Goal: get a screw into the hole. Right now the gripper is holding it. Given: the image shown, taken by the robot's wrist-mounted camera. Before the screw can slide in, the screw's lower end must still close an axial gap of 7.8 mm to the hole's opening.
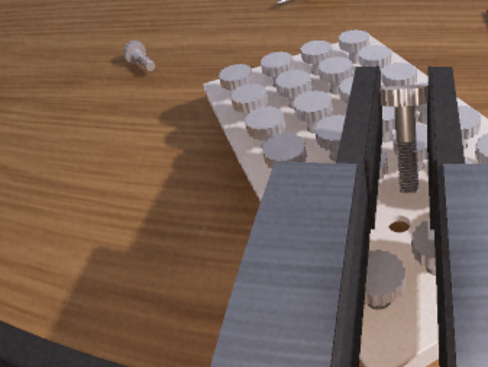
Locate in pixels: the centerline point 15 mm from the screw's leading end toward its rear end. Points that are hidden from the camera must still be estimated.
x=405, y=130
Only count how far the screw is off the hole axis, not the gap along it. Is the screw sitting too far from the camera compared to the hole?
Yes
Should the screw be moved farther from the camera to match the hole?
No
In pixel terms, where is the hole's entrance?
x=399, y=224
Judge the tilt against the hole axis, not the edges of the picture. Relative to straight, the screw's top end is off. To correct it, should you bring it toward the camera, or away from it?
toward
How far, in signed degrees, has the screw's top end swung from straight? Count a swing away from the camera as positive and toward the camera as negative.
+28°
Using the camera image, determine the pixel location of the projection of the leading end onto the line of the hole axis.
x=398, y=202
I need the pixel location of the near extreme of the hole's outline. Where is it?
x=399, y=232
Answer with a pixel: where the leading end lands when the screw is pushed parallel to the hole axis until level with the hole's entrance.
x=409, y=212
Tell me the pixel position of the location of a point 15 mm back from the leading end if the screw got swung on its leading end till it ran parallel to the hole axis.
x=409, y=143
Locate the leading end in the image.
x=409, y=190
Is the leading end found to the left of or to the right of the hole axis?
right
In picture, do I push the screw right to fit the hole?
No
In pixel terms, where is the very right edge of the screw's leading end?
x=419, y=190
